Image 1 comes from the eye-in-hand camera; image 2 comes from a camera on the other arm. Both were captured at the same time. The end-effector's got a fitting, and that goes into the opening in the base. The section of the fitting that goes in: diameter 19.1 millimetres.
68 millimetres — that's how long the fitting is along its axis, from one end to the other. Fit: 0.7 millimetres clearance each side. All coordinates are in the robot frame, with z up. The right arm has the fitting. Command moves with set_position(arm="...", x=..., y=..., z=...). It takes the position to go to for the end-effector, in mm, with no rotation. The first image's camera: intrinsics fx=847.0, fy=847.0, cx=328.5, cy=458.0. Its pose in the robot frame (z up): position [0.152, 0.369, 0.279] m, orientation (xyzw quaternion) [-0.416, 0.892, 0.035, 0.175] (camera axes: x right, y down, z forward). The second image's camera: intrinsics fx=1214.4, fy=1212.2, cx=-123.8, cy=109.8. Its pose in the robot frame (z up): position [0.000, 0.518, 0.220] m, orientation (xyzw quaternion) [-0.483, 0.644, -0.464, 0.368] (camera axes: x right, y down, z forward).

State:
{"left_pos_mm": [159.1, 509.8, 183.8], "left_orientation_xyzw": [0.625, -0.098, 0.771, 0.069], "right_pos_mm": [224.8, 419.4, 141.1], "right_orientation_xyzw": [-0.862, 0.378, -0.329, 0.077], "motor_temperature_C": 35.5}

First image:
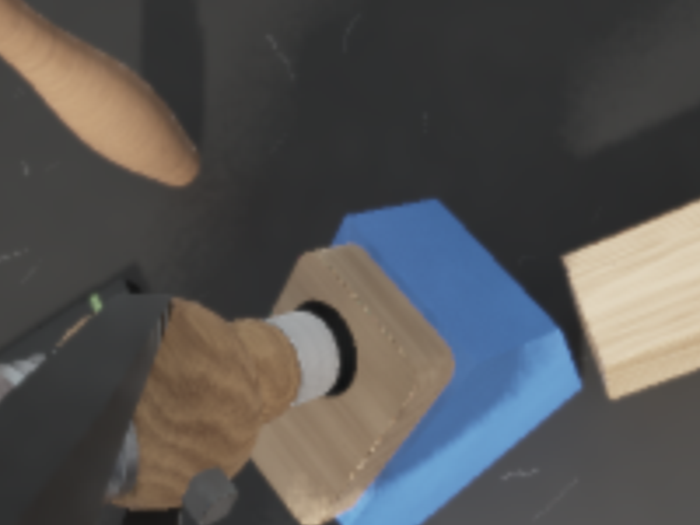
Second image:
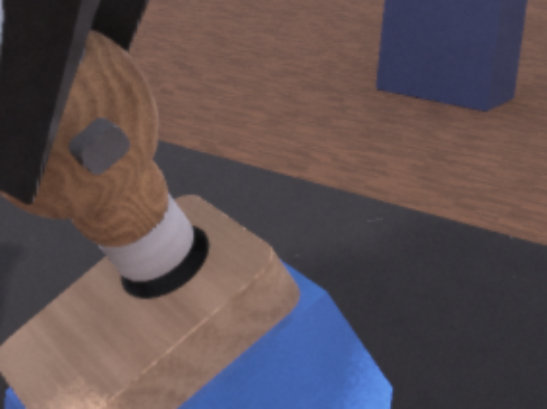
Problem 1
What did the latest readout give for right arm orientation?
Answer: [-0.862, 0.378, -0.329, 0.077]
